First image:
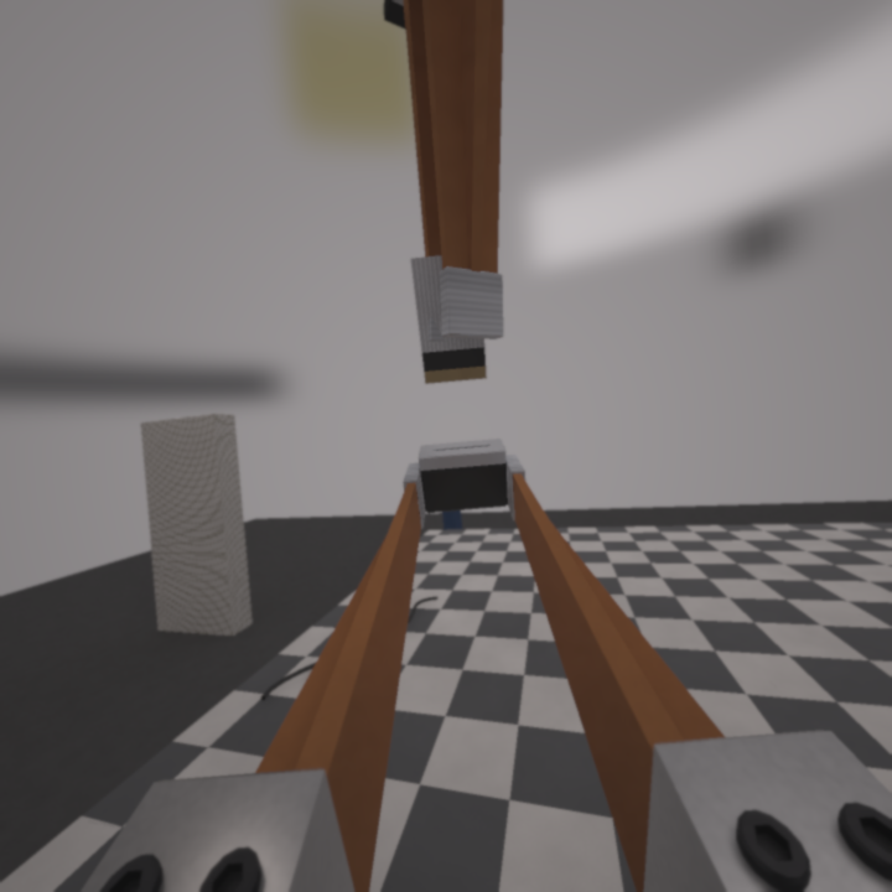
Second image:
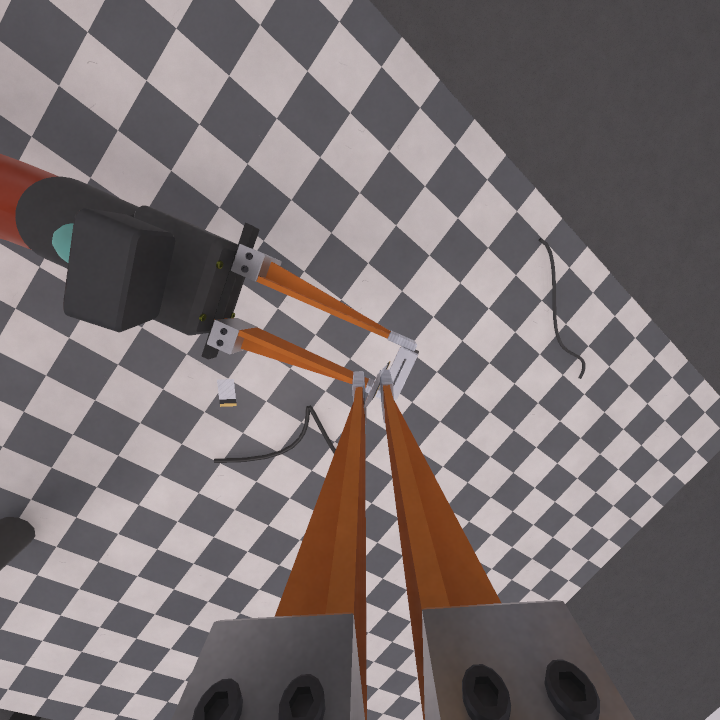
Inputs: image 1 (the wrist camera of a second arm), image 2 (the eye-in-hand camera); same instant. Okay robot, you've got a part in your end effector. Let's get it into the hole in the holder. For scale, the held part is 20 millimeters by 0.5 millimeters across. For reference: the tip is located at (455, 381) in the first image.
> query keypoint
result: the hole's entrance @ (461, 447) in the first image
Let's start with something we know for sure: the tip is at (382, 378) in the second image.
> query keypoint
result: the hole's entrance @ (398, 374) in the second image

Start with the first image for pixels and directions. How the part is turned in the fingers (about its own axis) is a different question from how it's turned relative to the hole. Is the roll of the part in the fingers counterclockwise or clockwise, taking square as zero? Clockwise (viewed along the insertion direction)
clockwise
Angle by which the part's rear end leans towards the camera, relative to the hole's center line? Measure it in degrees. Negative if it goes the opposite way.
0
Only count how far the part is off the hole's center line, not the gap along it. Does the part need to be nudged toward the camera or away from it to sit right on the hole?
Away from it
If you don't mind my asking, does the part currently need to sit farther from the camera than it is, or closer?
farther
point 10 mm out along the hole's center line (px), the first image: (459, 422)
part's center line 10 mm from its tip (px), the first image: (453, 349)
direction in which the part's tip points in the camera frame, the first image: [0.09, 0.92, 0.37]
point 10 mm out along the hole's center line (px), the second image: (396, 377)
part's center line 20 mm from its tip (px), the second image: (375, 386)
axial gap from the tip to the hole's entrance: 26 mm
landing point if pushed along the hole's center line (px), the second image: (389, 370)
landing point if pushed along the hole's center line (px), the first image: (462, 454)
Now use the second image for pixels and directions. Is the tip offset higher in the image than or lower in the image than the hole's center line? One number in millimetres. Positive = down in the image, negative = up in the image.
-2
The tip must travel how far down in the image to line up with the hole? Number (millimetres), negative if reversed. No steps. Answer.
2
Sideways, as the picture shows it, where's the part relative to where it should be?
Too far left
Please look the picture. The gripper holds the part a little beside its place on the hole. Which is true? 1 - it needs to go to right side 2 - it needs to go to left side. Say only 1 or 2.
1
